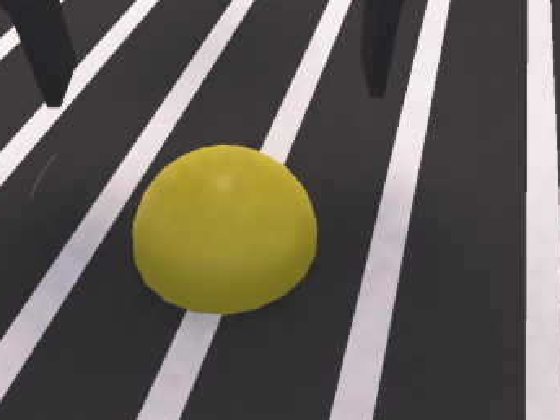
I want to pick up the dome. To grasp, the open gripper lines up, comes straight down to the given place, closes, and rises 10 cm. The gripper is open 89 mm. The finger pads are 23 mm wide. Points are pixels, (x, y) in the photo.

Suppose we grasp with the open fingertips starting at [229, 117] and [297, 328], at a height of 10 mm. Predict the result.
It's held firmly, and lifts cleanly.
